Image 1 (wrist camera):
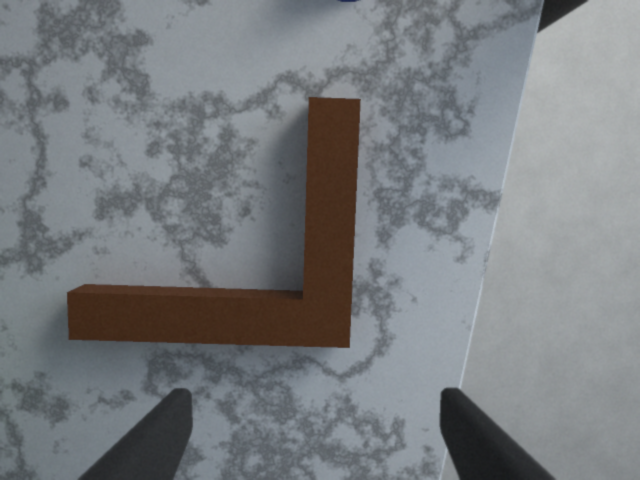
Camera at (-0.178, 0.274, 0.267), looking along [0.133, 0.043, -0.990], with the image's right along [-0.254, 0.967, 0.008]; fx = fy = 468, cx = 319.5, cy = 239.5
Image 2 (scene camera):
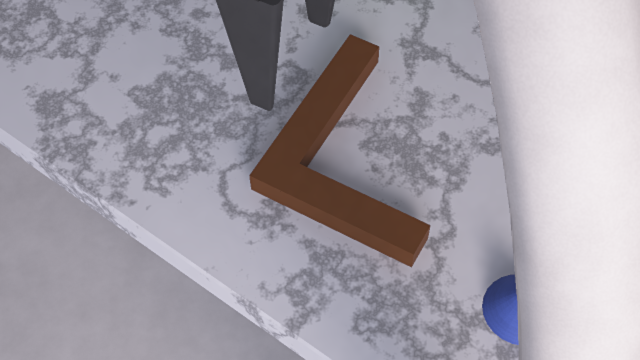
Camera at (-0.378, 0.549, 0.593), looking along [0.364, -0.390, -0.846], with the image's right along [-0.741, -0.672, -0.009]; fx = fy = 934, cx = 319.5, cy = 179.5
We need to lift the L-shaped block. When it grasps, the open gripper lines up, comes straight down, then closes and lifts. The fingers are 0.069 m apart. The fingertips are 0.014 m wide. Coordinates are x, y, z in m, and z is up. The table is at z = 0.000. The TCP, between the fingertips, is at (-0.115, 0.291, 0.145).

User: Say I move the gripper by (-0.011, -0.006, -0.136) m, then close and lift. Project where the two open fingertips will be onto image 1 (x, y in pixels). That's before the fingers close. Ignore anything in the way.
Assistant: (249, 270) and (372, 269)

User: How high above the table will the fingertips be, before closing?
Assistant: 0.009 m

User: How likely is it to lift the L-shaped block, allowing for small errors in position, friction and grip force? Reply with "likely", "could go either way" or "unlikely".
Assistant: likely

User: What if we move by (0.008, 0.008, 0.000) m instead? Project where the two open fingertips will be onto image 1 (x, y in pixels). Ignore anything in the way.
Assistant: (215, 442) and (460, 441)

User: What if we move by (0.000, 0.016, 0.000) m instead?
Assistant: (249, 423) and (495, 422)

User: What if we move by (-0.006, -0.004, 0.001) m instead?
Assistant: (182, 388) and (432, 387)

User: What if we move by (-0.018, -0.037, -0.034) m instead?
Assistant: (123, 286) and (325, 286)
